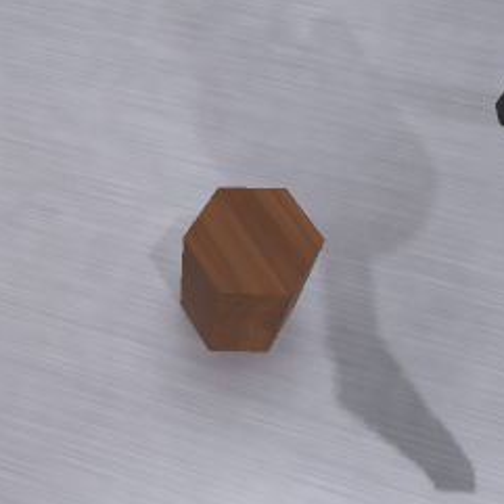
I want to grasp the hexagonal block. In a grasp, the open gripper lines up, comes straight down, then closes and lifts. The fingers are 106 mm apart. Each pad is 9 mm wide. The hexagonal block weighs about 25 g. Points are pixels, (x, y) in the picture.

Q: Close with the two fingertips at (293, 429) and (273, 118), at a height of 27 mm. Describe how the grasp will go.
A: It's held firmly, and lifts cleanly.
